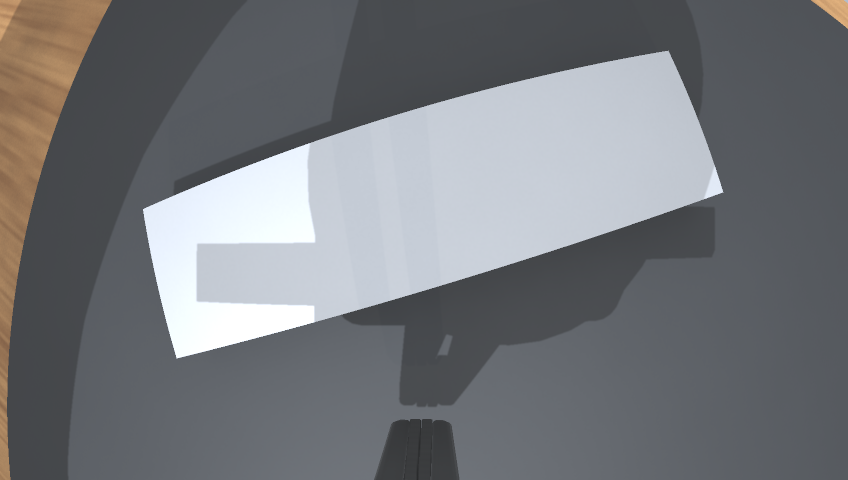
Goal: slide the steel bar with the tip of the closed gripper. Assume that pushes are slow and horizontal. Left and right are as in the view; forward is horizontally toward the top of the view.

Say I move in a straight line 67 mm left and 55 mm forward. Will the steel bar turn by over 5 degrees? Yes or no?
Yes

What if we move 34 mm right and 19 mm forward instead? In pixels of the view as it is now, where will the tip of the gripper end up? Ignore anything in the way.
[566, 346]

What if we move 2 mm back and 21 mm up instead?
[416, 473]
